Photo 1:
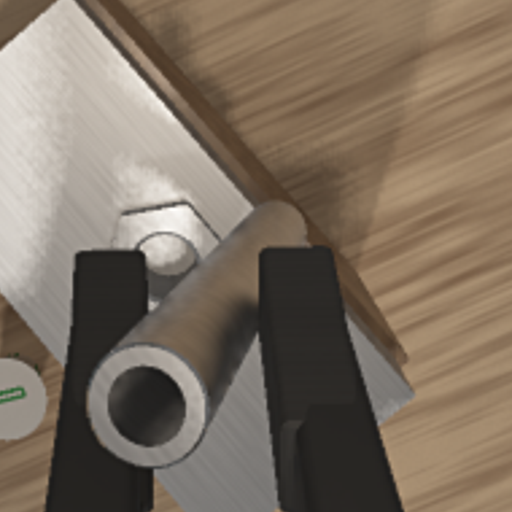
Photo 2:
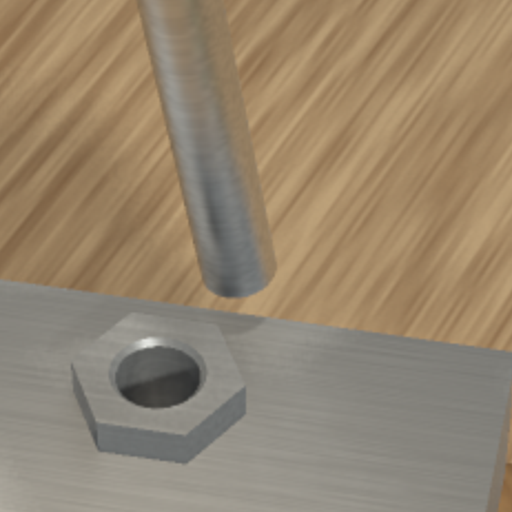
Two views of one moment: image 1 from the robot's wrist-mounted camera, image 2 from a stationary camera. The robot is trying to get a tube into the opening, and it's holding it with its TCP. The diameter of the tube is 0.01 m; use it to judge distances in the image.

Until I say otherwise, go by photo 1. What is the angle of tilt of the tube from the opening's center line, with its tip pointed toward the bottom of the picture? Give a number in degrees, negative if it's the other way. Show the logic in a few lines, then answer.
Tip at (276, 230)
50 mm back along its center line: (242, 276)
If it were straight, that would be at (299, 296)
The difference has a component of 17.1 px toward the top of the picture
At about 7.75 px/mm, that's 17.1 / 7.75 = 2.2 mm
Its back end leans asin(2.2 / 50) = 3° that way, so its tip points toward the bottom of the picture
=> 3
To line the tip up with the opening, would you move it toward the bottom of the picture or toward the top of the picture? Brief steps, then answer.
Tip at (276, 230), opening at (165, 267)
Gap along the axis ≈ 1.8 mm
Pushed straight in, it lands at (275, 229)
Its miss has a component of 41.5 px toward the top of the picture
Scale that way ≈ 5.92 px/mm
Offset = 41.5 / 5.92 = 7.0 mm
=> down
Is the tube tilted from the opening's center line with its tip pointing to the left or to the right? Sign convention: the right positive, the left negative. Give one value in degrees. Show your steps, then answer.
Tip at (276, 230)
50 mm back along its center line: (242, 276)
If it were straight, that would be at (299, 296)
The difference has a component of 56.8 px to the left
At about 7.87 px/mm, that's 56.8 / 7.87 = 7.2 mm
Its back end leans asin(7.2 / 50) = 8° that way, so its tip points to the right
=> 8
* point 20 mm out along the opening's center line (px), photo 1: (162, 293)
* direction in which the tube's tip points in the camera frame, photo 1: [0.27, 0.05, 0.96]
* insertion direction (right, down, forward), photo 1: [0.13, 0.01, 0.99]
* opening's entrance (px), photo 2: (157, 372)
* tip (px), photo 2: (238, 269)
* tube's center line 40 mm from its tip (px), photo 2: (189, 42)
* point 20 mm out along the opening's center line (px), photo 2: (152, 258)
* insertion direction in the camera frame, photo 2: [-0.01, 0.62, 0.78]
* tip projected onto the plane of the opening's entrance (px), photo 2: (239, 279)
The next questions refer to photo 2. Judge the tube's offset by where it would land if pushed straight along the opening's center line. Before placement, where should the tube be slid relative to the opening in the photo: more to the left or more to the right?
It should be slid more to the left.
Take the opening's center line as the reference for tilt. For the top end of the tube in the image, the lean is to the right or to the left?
left
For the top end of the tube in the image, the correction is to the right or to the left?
right
